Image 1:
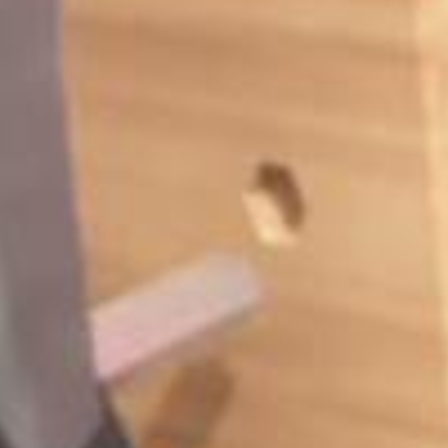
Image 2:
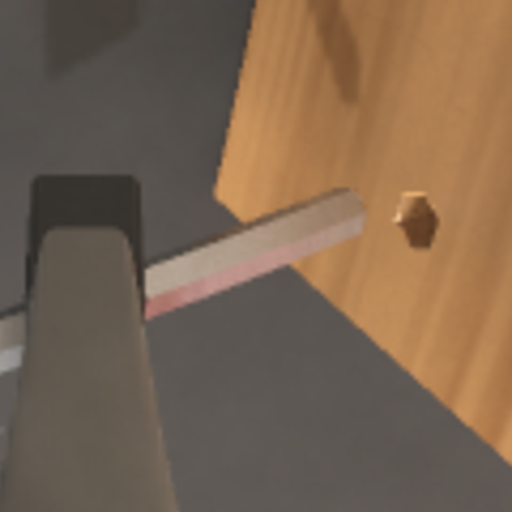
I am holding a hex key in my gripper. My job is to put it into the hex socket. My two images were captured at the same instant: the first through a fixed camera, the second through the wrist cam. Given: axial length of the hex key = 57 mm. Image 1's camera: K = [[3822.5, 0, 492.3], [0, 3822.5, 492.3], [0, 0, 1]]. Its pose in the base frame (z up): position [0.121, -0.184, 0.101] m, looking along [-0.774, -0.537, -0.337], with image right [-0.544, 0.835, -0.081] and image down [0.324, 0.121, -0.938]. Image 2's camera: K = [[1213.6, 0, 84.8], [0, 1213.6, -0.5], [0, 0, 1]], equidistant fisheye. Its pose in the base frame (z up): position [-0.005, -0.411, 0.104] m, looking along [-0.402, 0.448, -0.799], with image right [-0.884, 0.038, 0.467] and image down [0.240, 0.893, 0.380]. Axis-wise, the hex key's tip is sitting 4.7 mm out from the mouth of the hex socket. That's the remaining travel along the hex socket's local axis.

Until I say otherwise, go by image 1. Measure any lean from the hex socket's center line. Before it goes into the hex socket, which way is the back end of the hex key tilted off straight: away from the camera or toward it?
The back end is tilted 11° toward the camera.
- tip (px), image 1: (234, 288)

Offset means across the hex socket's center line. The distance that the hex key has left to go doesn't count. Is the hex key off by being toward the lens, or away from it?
Away from the lens, 1.3 mm.

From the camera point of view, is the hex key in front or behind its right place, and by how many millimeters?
Behind, 1.3 mm
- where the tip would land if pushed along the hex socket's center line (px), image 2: (386, 201)
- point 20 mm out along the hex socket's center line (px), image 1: (44, 278)
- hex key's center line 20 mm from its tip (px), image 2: (184, 274)
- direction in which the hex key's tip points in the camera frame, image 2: [0.89, -0.23, 0.39]

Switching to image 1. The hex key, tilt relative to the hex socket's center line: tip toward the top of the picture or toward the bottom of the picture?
up

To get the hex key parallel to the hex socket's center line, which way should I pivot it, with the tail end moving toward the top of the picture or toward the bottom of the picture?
up
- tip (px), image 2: (352, 208)
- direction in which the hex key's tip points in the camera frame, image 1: [0.54, -0.34, 0.77]
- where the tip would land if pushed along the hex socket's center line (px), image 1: (286, 270)
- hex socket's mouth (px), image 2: (416, 221)
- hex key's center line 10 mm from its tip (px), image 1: (142, 333)
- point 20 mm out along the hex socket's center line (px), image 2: (261, 256)
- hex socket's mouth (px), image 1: (275, 202)
